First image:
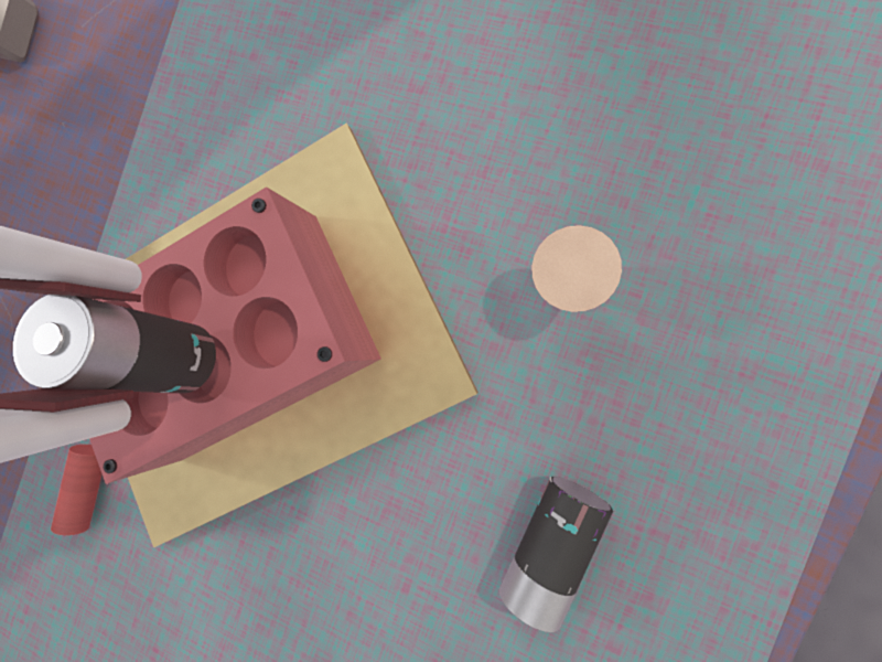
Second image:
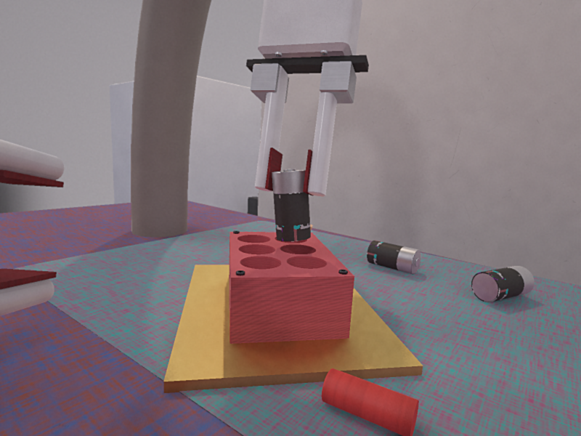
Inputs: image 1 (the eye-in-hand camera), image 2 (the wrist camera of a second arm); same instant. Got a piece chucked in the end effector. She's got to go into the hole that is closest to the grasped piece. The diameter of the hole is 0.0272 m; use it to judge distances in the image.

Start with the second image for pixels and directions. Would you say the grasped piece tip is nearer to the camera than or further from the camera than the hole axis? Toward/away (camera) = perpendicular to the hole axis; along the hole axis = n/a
Further

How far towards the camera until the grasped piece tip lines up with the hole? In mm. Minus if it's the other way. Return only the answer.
1.3

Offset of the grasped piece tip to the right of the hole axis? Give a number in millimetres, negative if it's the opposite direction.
-3.7

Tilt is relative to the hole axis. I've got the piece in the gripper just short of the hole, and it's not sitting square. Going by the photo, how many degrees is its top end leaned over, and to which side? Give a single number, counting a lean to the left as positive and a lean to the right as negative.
6.5°

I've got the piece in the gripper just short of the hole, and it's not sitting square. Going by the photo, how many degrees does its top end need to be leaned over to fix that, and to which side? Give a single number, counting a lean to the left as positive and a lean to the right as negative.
-6.5°

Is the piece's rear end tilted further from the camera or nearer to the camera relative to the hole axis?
Further

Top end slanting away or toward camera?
away
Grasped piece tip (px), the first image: [185, 358]
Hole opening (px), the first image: [200, 368]
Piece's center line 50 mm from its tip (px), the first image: [51, 339]
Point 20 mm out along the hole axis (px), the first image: [159, 370]
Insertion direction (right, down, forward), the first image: [0.21, 0.04, 0.98]
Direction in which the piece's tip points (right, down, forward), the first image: [0.20, 0.16, 0.97]
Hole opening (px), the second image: [298, 249]
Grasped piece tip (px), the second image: [293, 238]
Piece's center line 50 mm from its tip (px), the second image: [289, 170]
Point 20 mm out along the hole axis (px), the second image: [299, 223]
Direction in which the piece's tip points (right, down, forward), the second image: [0.06, 0.99, 0.15]
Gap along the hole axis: 8.1 mm
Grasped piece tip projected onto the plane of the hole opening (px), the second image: [293, 248]
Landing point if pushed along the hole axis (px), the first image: [201, 357]

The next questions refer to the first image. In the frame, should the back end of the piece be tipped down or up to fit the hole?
down

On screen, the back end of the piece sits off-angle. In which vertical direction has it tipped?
Up
